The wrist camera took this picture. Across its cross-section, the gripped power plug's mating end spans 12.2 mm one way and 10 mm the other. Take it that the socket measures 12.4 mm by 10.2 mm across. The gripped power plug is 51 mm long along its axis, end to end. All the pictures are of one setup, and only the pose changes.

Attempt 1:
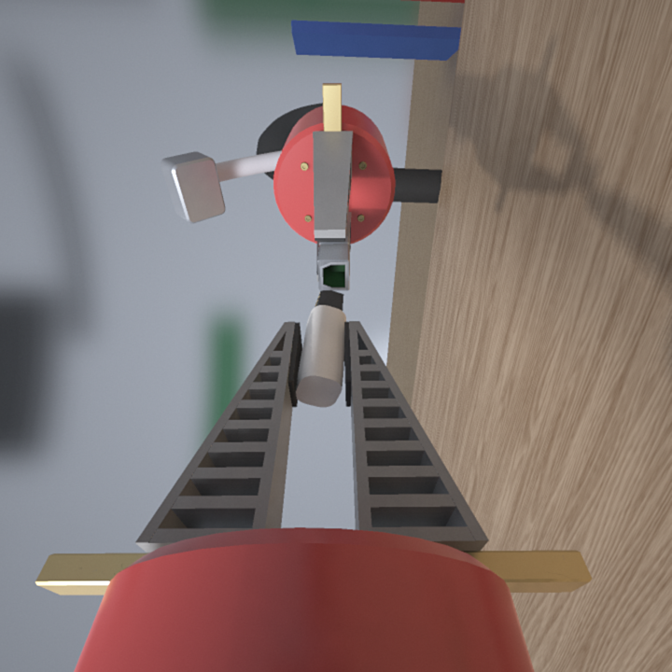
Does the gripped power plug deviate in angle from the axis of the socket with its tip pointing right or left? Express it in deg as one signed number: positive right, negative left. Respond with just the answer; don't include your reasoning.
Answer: 2

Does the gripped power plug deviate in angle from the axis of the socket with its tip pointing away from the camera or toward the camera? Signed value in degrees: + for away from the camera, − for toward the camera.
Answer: 0

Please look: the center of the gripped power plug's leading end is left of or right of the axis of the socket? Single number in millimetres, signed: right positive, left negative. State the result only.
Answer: -1.9

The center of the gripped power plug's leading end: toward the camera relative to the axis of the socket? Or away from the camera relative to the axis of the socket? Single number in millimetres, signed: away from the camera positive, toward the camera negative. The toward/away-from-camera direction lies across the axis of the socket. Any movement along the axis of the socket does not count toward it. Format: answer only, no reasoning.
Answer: 6.5

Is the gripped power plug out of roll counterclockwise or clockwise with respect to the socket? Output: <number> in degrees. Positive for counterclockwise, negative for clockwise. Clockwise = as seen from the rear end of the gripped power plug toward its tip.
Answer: -19

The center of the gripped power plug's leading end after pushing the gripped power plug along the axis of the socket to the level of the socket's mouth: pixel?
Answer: (329, 288)

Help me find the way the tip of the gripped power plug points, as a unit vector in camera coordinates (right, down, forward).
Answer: [0.05, -0.68, 0.73]

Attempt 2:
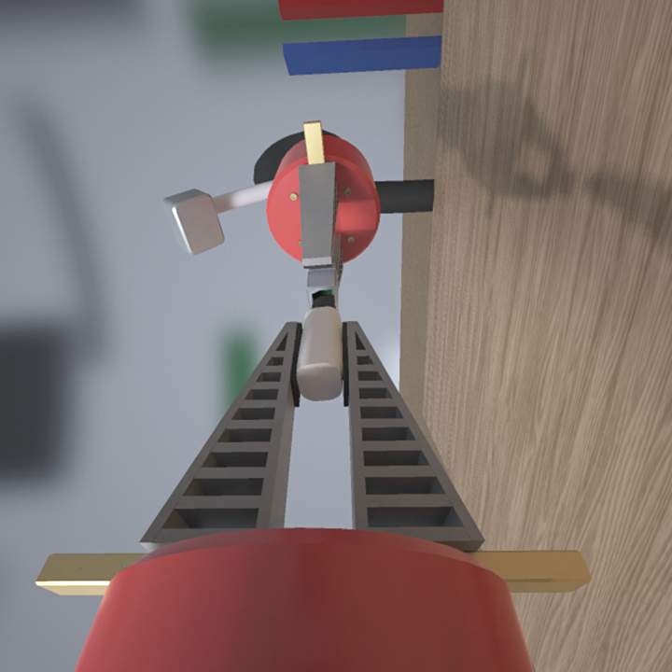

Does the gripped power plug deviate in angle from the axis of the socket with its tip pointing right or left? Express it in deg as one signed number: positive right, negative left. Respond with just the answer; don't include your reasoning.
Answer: 1

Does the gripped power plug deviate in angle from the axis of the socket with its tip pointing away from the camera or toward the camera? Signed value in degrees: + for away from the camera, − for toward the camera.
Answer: 8

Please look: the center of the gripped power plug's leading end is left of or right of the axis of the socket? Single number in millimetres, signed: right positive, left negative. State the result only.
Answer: 1.1

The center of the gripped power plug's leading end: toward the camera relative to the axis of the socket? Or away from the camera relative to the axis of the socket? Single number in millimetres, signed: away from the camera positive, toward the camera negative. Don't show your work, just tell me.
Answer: -5.6

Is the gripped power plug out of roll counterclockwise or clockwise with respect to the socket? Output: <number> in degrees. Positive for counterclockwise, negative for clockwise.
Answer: 2

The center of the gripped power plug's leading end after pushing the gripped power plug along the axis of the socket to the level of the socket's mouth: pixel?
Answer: (325, 291)

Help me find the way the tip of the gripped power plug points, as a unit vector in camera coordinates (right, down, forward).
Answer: [0.01, -0.55, 0.83]

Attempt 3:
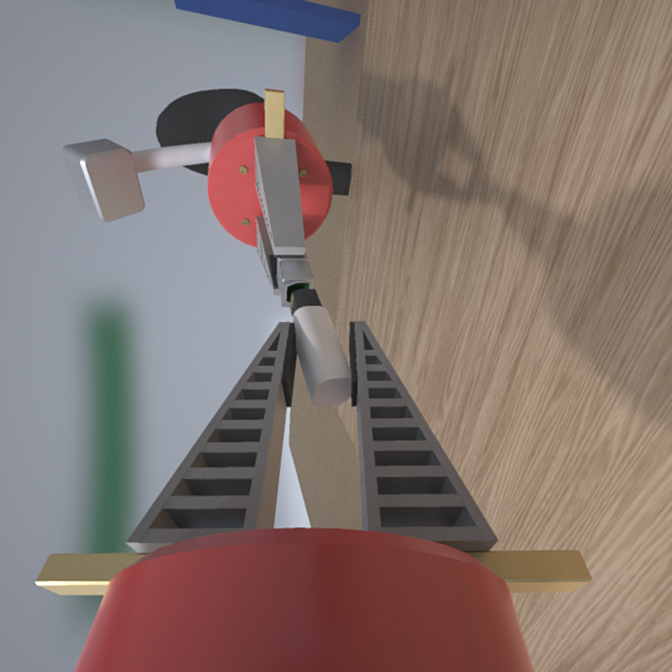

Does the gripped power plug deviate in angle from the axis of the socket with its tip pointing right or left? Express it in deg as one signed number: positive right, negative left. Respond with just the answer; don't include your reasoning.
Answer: -4

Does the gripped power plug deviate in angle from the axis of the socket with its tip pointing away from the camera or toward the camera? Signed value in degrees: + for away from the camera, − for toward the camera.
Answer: -1

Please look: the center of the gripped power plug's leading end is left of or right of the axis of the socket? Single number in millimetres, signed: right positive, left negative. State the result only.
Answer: 1.3

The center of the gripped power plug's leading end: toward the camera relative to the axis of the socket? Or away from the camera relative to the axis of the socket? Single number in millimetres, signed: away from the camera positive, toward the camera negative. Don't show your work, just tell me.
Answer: -3.5

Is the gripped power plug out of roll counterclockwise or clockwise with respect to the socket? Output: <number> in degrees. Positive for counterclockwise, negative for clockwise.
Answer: -5

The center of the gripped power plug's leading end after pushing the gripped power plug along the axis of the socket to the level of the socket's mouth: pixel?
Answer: (299, 287)

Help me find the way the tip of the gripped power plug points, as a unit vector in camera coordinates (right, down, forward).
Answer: [-0.28, -0.70, 0.66]

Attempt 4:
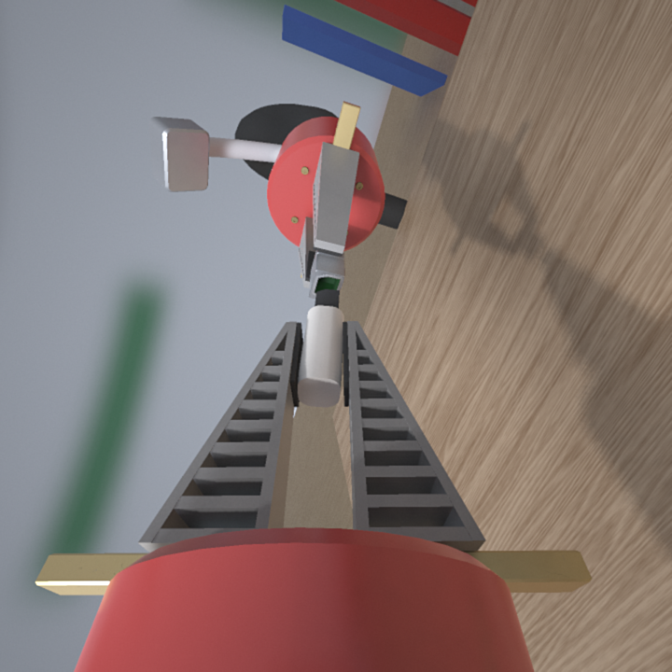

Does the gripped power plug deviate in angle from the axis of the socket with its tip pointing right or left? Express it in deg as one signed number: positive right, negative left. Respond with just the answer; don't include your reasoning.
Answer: 2

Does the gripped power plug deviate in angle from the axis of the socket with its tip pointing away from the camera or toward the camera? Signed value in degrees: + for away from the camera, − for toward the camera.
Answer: -1

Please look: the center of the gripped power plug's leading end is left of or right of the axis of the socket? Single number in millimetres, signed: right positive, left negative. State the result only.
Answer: 0.6

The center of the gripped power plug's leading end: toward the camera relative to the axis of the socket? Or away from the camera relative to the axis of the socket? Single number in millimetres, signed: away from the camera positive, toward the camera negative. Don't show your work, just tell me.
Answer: -2.0

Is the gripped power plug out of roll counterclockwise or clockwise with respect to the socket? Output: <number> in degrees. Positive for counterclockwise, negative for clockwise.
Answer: 12

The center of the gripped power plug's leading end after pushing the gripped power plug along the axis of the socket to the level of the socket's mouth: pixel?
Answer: (327, 284)

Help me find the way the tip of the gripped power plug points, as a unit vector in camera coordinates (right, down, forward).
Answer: [0.04, -0.69, 0.72]

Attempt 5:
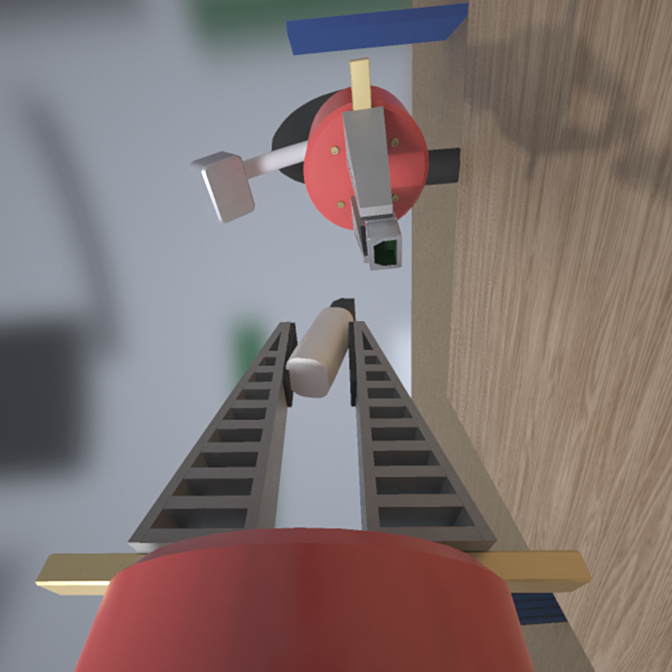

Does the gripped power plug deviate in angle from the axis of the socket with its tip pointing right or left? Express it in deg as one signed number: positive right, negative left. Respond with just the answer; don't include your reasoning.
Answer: 14

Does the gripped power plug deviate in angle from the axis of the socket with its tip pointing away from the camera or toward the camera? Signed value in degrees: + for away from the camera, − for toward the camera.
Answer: 14

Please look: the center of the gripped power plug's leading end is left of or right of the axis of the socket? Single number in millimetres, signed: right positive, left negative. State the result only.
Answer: -20.6

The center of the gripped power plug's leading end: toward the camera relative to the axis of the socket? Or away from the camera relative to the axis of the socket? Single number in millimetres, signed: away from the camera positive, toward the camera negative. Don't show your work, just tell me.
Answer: 18.0

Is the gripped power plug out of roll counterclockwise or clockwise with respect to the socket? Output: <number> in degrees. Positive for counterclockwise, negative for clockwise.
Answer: 0

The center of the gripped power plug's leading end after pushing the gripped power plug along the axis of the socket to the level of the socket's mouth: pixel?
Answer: (344, 292)

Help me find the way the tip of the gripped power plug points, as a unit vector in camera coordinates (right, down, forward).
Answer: [0.26, -0.51, 0.82]

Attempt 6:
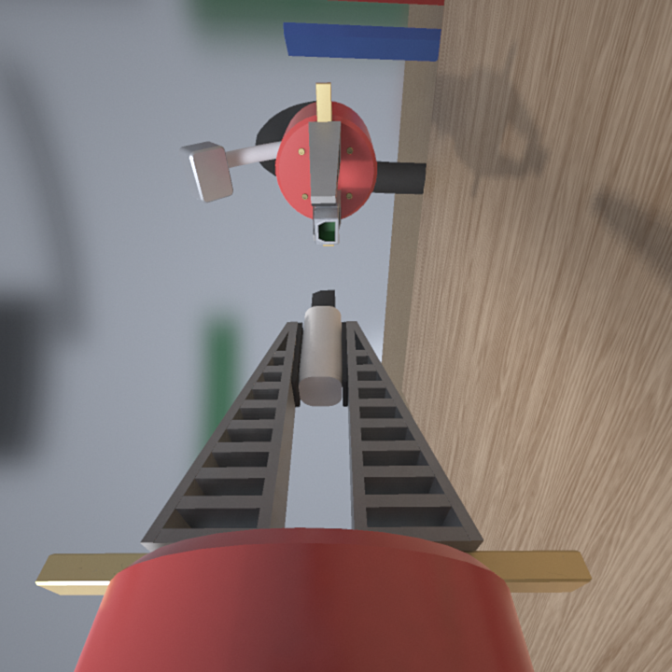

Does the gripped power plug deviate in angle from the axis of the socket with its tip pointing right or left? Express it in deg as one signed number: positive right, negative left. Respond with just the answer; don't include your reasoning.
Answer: 0

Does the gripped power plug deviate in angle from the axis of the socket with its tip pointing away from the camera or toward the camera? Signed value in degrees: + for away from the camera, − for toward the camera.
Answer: 0

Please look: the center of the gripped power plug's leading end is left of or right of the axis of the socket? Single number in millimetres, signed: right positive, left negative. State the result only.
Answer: 0.0

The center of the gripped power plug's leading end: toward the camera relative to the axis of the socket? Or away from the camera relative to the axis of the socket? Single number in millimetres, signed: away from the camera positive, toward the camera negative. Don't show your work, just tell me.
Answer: 0.0

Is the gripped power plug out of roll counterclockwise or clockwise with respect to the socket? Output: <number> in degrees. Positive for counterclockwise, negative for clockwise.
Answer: 0

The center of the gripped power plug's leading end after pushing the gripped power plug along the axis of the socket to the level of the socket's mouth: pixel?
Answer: (326, 232)

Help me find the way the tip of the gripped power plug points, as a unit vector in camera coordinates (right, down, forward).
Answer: [0.00, -0.68, 0.73]

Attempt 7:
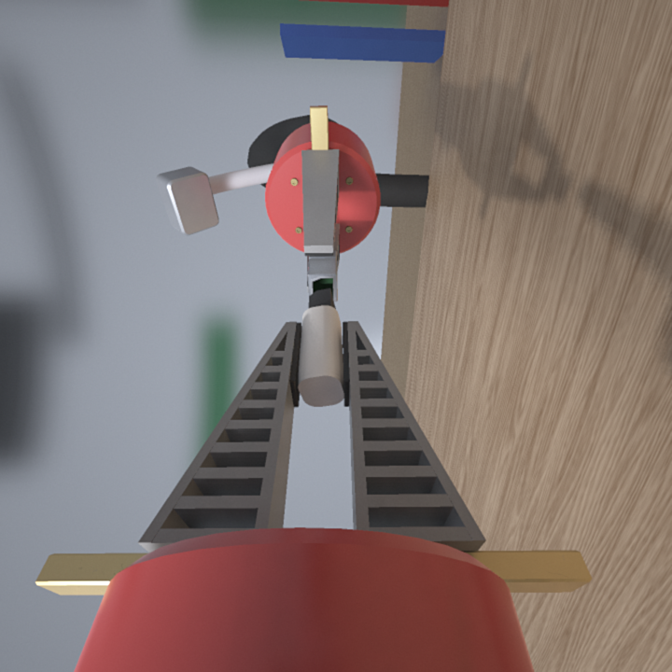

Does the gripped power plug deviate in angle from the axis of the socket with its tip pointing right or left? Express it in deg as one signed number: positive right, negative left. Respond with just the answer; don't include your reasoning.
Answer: -1

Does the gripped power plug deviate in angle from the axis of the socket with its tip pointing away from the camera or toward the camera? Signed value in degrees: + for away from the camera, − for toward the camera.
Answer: 0

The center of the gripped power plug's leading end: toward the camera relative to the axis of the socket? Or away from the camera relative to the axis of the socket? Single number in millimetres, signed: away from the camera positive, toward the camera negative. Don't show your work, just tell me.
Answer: -4.9

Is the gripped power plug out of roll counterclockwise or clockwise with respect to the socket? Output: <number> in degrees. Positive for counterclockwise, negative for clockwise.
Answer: 11

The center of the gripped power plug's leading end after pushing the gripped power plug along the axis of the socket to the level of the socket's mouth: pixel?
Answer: (323, 280)

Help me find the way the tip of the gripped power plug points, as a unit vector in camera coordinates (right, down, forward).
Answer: [-0.02, -0.68, 0.73]
